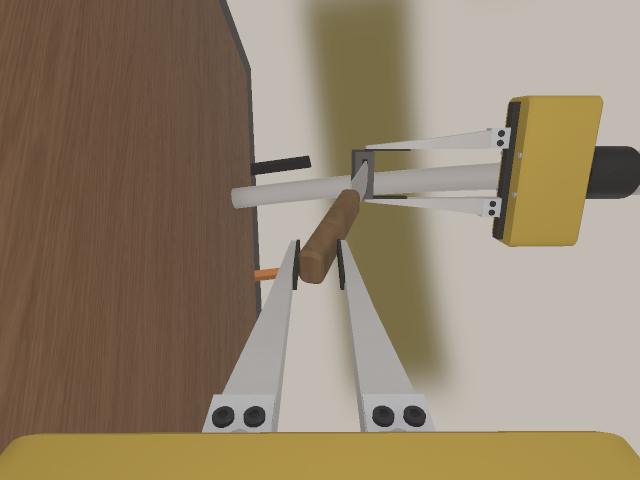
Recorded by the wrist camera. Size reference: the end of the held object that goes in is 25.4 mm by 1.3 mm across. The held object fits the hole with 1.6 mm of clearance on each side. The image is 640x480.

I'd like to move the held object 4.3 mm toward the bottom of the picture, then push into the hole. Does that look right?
No. Swing the held object's tail end 17° right and 12° toward the top of the picture, pivoting on its tip. Then make that move, and slide it straight in.
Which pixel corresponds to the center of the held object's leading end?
(367, 173)
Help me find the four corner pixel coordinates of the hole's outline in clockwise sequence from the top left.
(362, 159), (367, 159), (366, 192), (361, 192)
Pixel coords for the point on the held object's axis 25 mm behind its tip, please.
(361, 184)
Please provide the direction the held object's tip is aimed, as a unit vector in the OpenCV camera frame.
[0.29, -0.45, 0.84]
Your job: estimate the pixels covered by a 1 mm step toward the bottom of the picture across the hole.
1.2
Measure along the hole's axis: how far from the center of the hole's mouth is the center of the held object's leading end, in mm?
Unclear from nearly end-on: roughly 13 to 48 mm. A side view would settle it.
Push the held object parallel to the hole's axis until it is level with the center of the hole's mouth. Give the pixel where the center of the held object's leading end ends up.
(364, 171)
